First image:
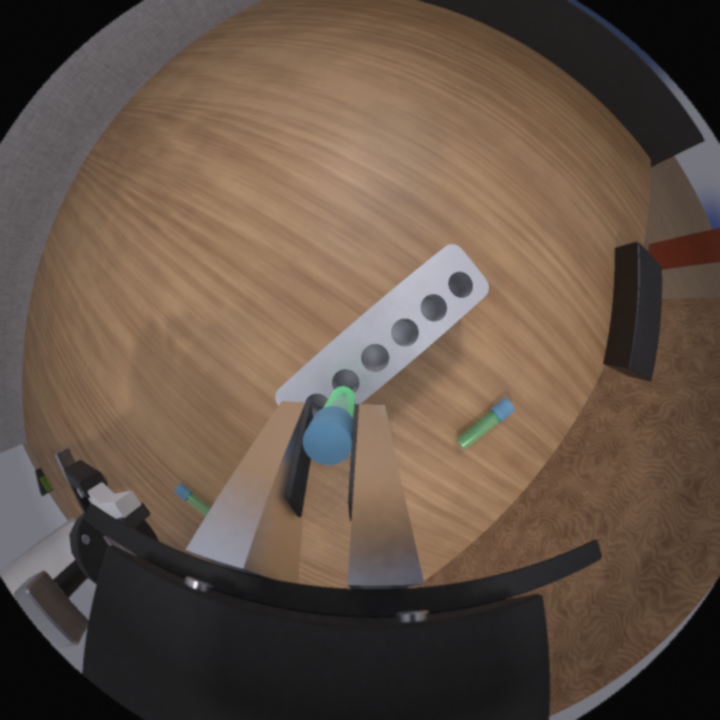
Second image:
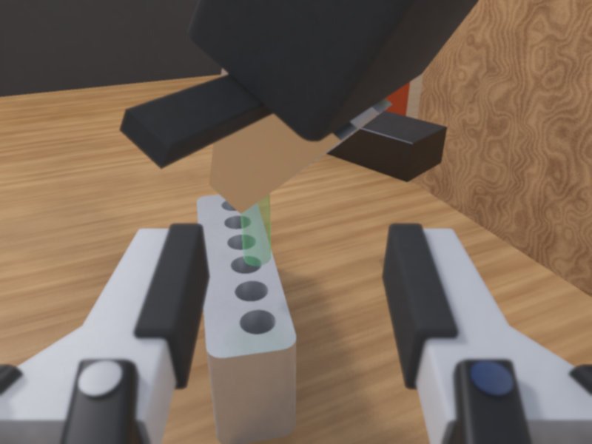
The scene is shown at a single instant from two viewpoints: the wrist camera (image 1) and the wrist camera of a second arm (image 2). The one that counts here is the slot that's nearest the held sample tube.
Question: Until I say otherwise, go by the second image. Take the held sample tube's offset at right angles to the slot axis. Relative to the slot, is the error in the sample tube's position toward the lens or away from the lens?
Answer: Toward the lens
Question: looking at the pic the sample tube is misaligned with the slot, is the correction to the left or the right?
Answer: to the left
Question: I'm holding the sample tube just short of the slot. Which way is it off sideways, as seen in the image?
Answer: Right.
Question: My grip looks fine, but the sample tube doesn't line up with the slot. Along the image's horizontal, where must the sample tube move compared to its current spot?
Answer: To the left of it.
